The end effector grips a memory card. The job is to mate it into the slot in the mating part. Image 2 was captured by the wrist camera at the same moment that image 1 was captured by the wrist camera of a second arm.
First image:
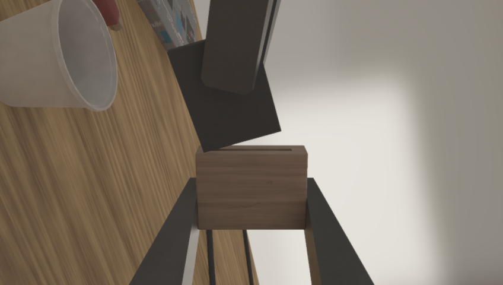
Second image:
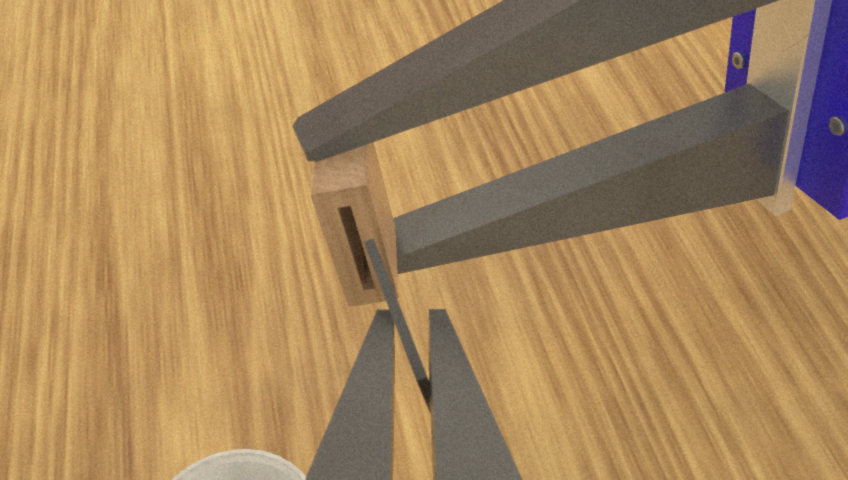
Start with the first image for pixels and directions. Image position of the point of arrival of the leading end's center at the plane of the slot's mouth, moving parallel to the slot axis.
(242, 153)
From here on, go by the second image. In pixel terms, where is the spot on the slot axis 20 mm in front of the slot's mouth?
(356, 320)
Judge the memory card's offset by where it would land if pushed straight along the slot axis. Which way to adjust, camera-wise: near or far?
Near.
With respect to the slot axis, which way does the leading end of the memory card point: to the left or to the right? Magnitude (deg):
left, 17°
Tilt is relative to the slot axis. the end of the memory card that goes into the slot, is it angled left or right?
left
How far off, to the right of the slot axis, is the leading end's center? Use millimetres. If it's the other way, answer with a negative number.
5
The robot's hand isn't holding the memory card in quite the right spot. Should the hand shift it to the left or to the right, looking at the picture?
It should shift it to the left.
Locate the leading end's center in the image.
(379, 268)
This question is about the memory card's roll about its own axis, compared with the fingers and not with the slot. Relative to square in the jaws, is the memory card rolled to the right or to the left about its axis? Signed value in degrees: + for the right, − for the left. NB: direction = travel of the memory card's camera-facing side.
-9
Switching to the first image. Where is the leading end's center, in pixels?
(242, 140)
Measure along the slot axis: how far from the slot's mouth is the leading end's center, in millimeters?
4 mm
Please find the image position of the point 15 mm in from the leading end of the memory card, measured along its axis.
(228, 95)
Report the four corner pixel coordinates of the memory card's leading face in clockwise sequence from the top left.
(204, 149), (280, 128), (281, 131), (203, 153)
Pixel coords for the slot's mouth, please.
(251, 149)
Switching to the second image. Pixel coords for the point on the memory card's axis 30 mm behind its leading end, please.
(427, 393)
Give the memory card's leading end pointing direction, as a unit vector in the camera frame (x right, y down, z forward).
[-0.34, -0.78, 0.53]
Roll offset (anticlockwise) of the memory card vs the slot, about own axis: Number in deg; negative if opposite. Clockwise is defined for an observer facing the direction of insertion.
2
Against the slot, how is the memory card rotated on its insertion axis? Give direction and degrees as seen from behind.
Anticlockwise 2°
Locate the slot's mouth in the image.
(357, 250)
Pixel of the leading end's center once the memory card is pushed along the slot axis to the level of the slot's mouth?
(379, 256)
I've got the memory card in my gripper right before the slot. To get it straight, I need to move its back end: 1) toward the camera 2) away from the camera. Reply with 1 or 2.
1
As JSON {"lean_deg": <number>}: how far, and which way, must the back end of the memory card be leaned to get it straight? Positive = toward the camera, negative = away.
{"lean_deg": 12}
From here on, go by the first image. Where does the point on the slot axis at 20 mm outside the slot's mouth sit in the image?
(251, 84)
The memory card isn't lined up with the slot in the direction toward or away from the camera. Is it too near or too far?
Too near
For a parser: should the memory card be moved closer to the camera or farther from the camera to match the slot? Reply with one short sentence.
It should be moved farther from the camera.
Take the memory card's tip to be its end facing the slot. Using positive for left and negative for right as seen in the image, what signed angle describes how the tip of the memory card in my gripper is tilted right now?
-15°
